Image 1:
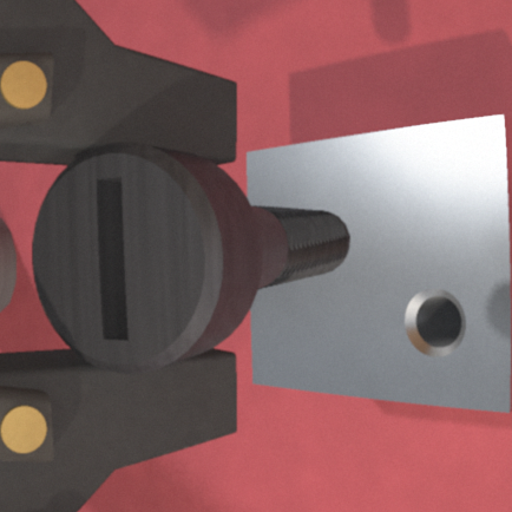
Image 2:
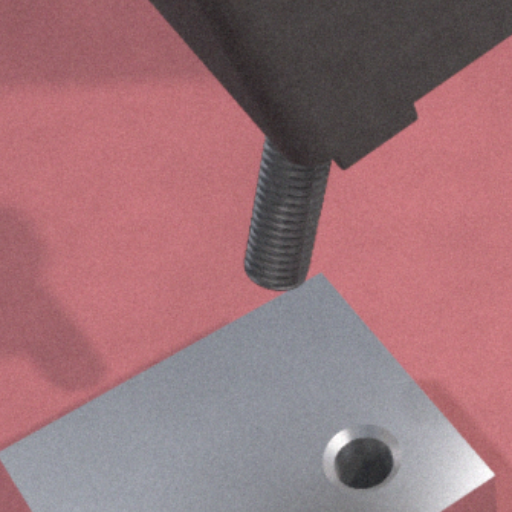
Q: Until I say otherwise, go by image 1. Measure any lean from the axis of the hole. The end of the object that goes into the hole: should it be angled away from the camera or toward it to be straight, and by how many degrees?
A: Toward the camera, 19°
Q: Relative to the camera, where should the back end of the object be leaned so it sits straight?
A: Away from the camera
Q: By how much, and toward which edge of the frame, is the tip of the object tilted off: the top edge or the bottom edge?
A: 4° toward the top edge
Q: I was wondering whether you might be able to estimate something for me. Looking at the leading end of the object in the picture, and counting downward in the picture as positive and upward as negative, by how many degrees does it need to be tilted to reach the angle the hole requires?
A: +4°
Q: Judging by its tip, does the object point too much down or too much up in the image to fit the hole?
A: up
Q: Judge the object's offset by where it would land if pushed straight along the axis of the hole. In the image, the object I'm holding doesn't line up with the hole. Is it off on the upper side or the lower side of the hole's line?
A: upper
